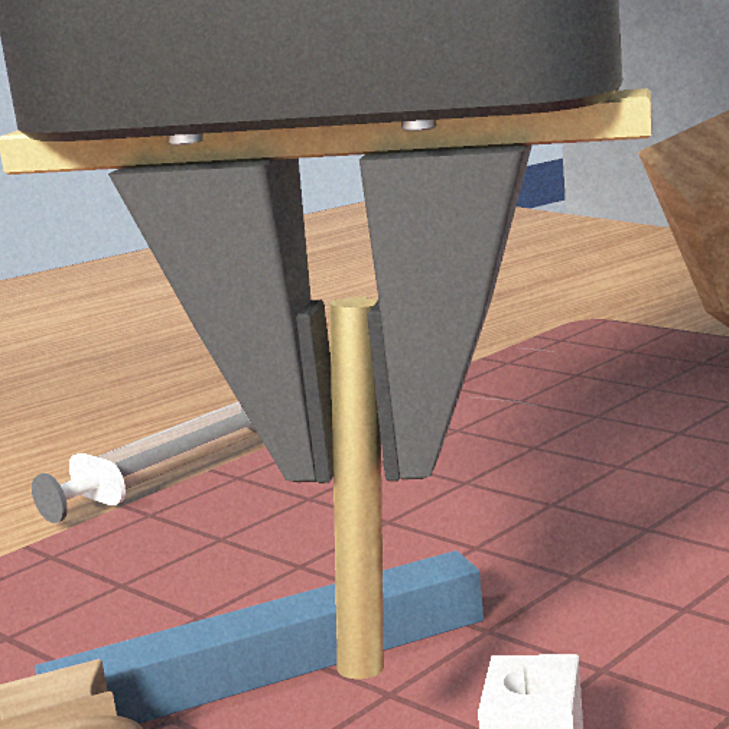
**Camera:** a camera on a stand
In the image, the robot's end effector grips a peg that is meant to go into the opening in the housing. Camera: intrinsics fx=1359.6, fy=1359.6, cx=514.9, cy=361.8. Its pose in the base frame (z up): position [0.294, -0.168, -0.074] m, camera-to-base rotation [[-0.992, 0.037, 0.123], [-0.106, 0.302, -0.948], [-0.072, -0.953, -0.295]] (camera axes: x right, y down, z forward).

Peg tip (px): (360, 668)
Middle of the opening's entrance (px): (529, 680)
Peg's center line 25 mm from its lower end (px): (358, 529)
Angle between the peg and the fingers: 7°
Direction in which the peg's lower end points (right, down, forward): [-0.01, 0.97, 0.24]
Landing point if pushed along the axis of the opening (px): (362, 681)
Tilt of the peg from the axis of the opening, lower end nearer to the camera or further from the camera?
Nearer
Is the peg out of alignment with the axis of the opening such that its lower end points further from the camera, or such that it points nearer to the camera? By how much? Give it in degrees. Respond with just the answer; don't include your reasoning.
3° nearer
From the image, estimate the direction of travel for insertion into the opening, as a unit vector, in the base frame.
[0.00, 0.00, -1.00]
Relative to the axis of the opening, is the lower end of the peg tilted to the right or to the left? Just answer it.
Left
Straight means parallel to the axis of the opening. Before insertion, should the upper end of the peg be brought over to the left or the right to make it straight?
left
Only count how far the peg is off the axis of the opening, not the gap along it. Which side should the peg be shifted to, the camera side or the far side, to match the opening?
The camera side, 5.9 mm.
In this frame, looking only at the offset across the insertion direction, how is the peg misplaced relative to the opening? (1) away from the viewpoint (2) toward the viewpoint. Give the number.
1
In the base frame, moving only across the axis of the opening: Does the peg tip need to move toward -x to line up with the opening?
Yes
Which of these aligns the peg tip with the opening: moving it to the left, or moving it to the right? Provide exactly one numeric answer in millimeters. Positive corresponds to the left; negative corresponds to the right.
-28.2
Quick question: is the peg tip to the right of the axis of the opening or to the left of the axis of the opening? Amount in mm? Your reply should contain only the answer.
28.2 mm left
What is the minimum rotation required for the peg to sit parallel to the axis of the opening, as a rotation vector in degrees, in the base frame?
[-4, 4, 0]
